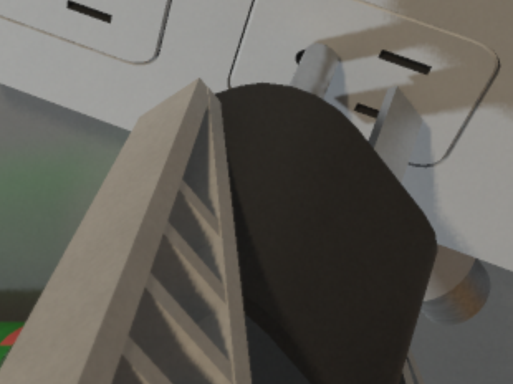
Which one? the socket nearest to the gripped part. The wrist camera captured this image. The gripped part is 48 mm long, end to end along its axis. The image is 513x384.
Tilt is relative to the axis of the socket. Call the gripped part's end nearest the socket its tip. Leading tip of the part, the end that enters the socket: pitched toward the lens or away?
Away
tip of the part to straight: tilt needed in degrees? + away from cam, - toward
-6°
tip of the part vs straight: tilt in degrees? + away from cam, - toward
+6°
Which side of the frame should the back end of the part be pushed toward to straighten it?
Right
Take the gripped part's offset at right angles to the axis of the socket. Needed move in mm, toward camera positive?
0.9 mm
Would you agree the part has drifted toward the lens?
No
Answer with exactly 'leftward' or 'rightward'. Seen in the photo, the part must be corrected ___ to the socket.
rightward
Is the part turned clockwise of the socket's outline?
Yes.
